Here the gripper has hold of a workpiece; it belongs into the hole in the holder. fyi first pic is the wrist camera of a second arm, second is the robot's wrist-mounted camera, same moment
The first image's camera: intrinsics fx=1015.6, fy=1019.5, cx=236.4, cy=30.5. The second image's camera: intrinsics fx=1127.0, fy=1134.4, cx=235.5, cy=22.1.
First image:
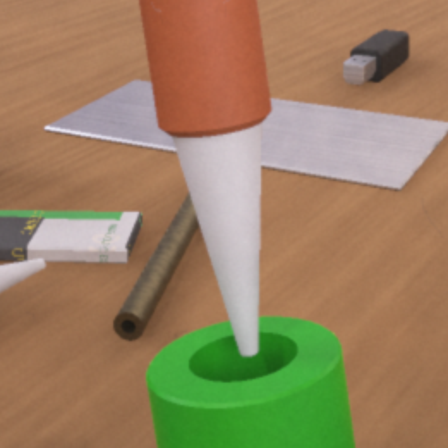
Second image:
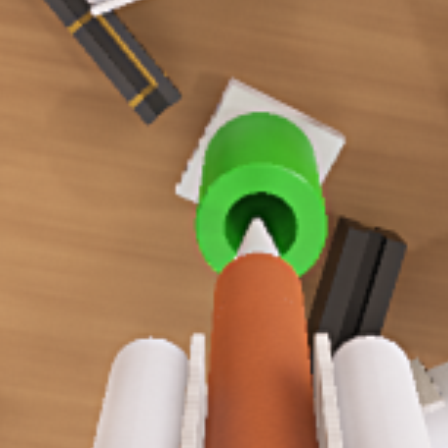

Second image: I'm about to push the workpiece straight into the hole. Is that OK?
Yes. It's lined up and straight, so slide it straight in.
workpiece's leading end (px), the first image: (249, 352)
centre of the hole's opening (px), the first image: (243, 355)
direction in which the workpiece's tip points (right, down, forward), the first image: [0.14, 0.98, 0.12]
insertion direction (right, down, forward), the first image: [0.14, 0.98, 0.11]
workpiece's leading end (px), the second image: (256, 224)
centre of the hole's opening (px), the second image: (260, 227)
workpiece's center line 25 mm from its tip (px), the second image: (258, 281)
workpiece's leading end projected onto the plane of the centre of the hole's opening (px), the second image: (256, 224)
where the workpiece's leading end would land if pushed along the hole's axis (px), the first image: (249, 353)
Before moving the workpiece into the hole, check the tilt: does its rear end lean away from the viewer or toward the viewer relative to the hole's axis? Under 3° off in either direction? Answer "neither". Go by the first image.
neither
